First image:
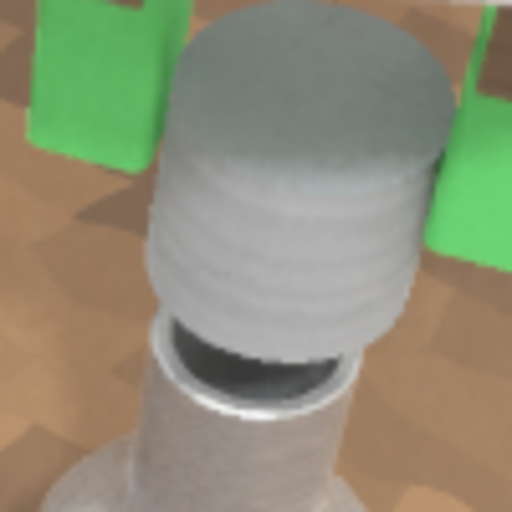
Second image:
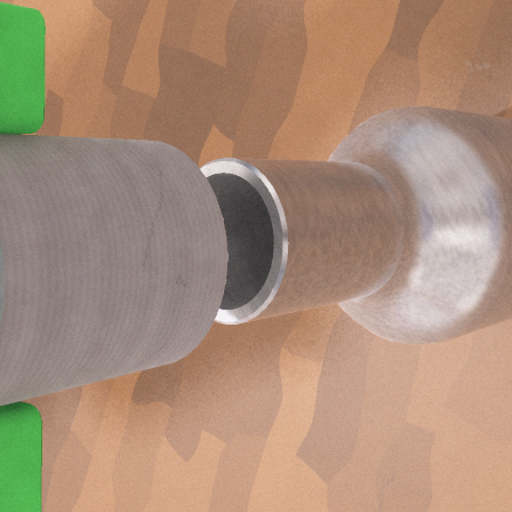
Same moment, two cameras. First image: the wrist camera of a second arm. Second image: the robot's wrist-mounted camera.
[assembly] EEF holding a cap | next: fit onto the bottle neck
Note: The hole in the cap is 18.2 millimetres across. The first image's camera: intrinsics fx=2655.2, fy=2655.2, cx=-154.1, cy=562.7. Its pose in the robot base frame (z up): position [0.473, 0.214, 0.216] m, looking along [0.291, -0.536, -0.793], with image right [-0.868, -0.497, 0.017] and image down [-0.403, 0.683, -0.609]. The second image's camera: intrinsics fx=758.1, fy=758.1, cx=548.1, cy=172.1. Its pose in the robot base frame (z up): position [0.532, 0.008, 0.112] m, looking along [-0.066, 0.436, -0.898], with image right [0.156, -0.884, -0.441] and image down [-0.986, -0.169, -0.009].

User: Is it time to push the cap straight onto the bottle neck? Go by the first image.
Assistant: Yes. It's lined up and straight, so guide it straight on.
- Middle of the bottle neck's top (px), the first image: [256, 336]
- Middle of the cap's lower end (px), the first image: [277, 266]
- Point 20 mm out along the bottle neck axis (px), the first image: [294, 155]
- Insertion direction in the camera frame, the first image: [-0.02, 0.61, 0.79]
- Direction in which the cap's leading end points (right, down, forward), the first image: [-0.02, 0.61, 0.79]
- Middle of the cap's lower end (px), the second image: [150, 252]
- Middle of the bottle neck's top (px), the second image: [223, 241]
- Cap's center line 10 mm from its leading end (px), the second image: [37, 263]
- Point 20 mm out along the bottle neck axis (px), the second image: [13, 259]
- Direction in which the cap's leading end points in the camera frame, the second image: [0.44, 0.00, 0.90]
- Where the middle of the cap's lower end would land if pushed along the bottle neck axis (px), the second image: [223, 245]
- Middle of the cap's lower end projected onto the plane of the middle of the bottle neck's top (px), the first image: [262, 337]
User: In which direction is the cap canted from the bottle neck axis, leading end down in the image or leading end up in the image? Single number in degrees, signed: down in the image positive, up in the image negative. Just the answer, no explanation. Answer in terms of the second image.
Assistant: -0.3
